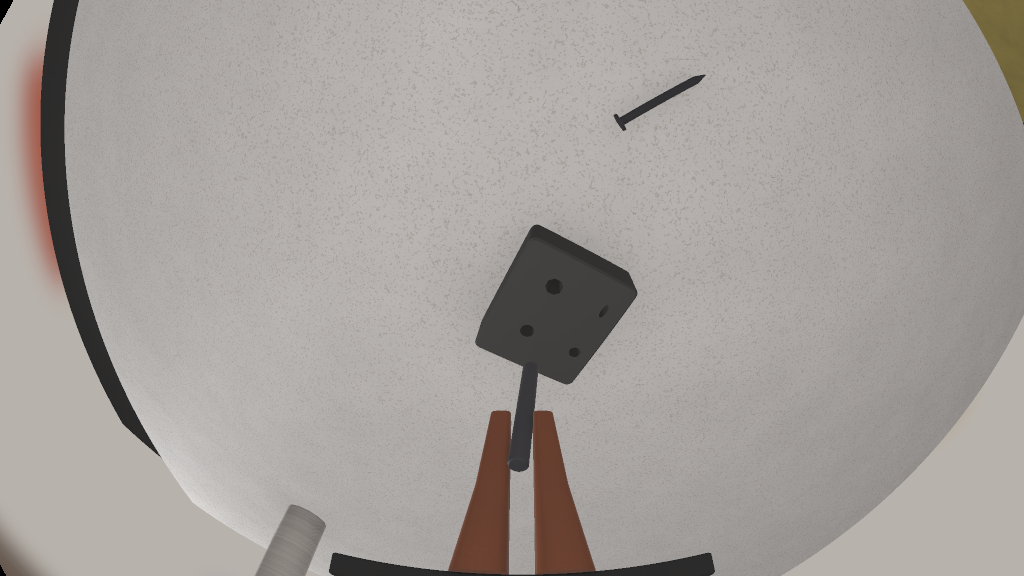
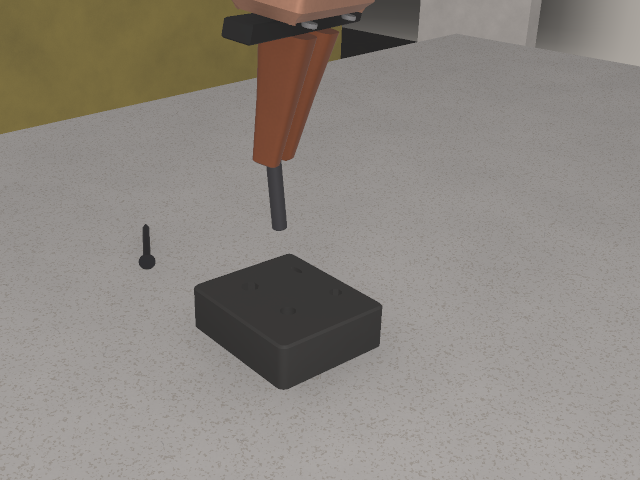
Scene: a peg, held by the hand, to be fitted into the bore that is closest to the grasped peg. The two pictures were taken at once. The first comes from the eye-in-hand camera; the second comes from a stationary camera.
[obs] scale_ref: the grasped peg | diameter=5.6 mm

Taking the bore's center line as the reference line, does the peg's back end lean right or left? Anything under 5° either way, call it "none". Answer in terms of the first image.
none
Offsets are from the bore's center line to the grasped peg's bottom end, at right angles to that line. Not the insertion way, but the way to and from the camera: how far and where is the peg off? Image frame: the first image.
5.5 mm too close to the camera
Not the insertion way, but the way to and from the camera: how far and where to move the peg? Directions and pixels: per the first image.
5.5 mm farther from the camera
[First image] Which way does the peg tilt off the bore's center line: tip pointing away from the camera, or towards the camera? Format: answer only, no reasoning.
Away
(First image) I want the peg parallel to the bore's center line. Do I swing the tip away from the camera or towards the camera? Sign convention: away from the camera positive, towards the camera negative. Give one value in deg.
-5.4
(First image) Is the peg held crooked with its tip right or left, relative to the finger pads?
Right
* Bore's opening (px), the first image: (527, 330)
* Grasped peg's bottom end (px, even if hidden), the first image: (530, 367)
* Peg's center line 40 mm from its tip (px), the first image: (520, 448)
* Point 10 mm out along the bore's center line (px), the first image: (525, 344)
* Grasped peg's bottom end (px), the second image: (279, 228)
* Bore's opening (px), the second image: (288, 310)
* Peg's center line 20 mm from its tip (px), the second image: (275, 177)
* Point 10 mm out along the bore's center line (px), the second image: (288, 287)
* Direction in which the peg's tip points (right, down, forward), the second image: [0.06, 0.91, 0.40]
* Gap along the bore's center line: 32.1 mm
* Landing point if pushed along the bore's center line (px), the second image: (279, 304)
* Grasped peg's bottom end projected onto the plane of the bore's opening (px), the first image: (534, 320)
